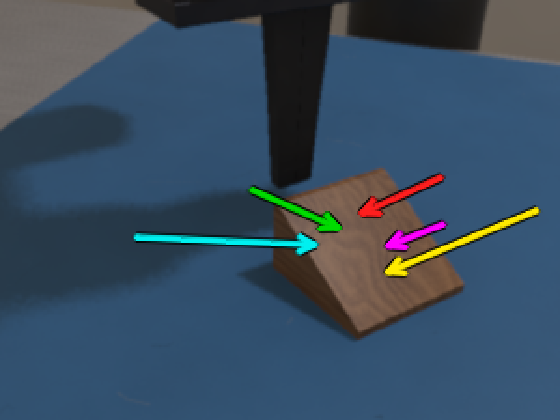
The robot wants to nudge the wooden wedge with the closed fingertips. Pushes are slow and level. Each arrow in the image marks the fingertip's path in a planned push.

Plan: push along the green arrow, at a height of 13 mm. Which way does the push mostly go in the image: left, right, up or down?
right

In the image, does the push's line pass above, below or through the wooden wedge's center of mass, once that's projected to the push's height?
Through it

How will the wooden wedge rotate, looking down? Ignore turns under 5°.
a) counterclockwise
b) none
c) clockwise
b
